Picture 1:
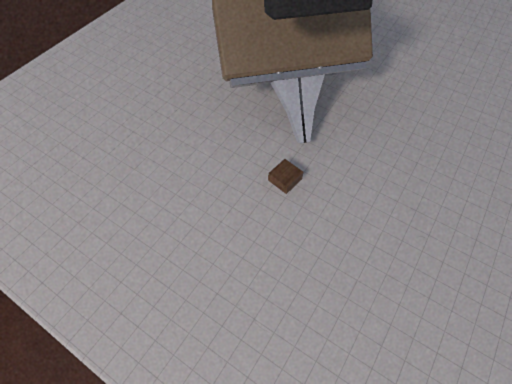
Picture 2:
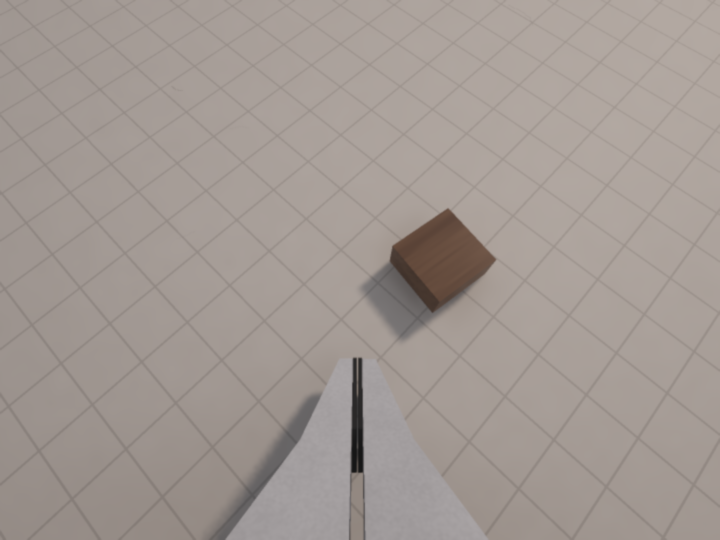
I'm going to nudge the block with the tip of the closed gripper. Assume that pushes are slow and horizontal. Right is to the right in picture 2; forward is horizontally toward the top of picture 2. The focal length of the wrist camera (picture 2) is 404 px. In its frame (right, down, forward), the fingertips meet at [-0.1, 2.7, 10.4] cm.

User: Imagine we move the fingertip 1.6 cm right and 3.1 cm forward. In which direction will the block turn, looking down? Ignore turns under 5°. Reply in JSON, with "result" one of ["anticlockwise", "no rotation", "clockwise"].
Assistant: {"result": "clockwise"}
